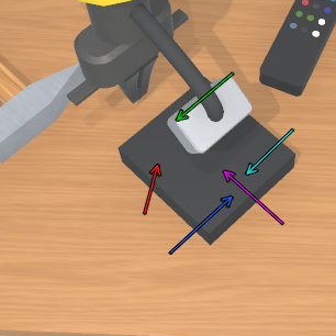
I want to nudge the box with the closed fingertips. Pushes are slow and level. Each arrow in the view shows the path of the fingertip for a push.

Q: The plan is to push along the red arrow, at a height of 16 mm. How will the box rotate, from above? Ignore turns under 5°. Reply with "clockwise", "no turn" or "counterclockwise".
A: clockwise
